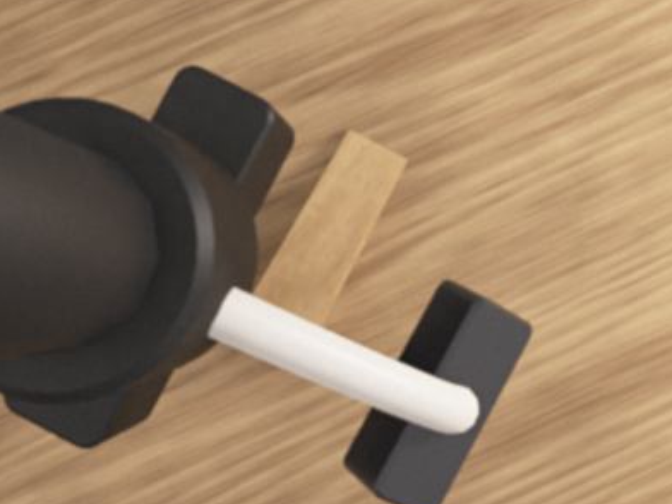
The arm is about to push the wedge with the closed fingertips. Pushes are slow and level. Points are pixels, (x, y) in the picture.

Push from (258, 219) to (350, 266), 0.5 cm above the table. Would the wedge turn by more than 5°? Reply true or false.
true

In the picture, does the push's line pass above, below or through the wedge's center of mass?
Above it

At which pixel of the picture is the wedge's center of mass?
(308, 274)
